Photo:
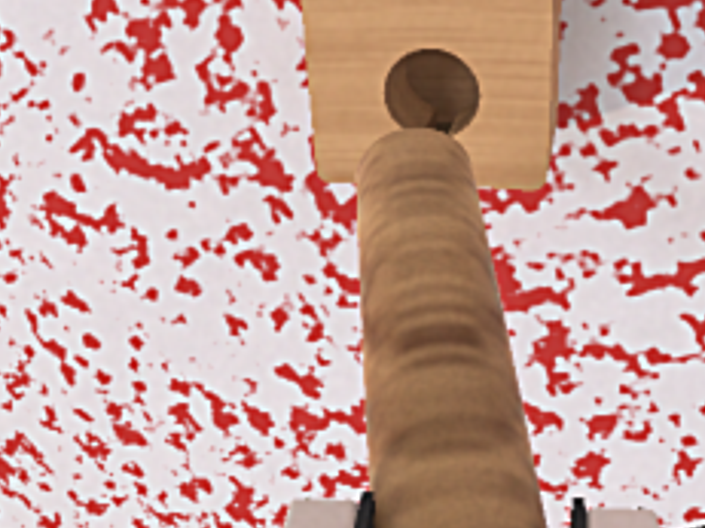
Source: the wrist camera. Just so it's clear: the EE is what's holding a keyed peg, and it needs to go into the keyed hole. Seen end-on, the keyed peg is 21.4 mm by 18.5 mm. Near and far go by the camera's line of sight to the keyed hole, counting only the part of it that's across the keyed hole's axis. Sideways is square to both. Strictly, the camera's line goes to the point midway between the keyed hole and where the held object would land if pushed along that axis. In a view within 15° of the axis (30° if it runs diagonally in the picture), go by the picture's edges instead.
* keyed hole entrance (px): (431, 94)
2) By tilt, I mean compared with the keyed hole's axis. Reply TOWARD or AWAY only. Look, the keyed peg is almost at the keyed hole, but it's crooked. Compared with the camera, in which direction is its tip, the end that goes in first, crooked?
TOWARD
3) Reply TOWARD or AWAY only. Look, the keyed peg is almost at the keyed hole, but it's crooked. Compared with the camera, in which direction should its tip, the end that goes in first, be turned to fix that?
AWAY
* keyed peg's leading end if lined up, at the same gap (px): (389, 160)
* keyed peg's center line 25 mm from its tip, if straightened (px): (378, 246)
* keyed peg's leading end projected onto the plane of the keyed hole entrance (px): (451, 108)
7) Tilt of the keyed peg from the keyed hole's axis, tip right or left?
left
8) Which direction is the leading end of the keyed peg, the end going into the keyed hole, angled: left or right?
left
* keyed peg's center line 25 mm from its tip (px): (426, 277)
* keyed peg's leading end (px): (414, 177)
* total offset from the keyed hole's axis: 4.8 mm
